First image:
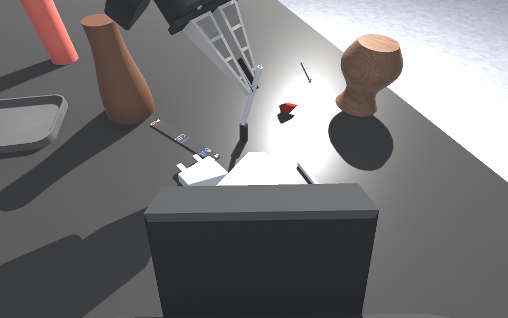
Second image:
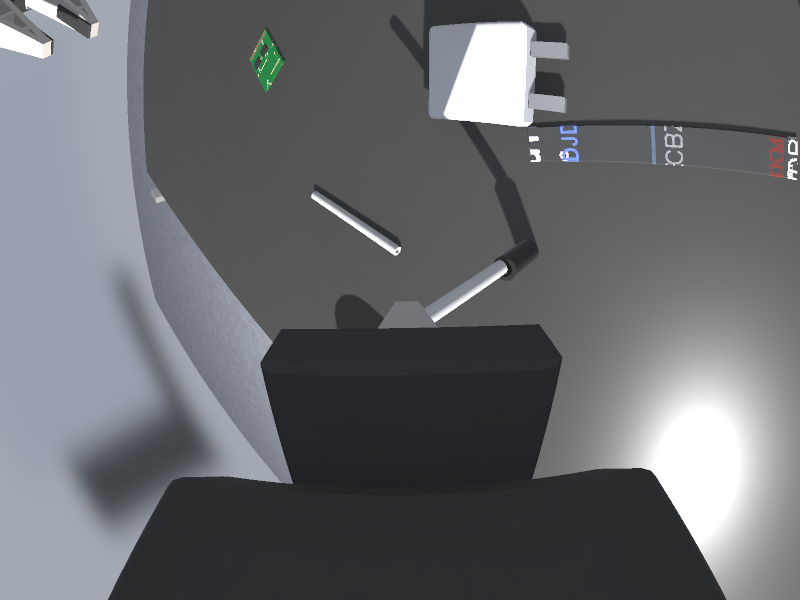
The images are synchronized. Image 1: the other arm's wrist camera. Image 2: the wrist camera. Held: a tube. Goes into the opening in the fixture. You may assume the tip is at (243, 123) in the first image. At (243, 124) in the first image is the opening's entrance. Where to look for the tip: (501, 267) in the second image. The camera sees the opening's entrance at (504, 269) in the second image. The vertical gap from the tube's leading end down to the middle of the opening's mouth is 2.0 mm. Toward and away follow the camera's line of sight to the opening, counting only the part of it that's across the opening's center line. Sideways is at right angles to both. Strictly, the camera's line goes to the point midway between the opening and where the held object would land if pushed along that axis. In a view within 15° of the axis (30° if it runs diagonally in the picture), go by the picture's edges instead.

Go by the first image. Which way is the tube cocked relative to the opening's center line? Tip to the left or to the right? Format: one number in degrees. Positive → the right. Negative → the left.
-13
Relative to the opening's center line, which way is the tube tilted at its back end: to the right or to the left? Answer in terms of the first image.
Right
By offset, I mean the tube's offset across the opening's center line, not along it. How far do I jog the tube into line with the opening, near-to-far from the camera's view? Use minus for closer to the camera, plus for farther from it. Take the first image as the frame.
+1 mm
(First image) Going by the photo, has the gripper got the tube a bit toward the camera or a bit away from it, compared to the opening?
A bit toward the camera, 1 mm.
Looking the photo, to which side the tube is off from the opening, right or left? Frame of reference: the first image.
Left
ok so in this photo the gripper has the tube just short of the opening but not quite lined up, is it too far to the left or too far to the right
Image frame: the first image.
too far to the left
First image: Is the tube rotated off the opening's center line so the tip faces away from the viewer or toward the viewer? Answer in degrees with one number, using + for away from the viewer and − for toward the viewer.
2
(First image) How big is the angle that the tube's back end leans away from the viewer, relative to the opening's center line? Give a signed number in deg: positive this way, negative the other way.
-2
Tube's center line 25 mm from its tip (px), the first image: (247, 108)
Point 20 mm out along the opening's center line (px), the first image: (243, 111)
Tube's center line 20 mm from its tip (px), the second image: (469, 288)
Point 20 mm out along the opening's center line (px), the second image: (481, 286)
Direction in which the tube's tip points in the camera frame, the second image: [0.75, -0.44, 0.49]
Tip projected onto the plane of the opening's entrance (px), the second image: (503, 265)
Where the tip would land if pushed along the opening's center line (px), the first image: (243, 125)
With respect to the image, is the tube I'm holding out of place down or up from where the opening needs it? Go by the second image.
up
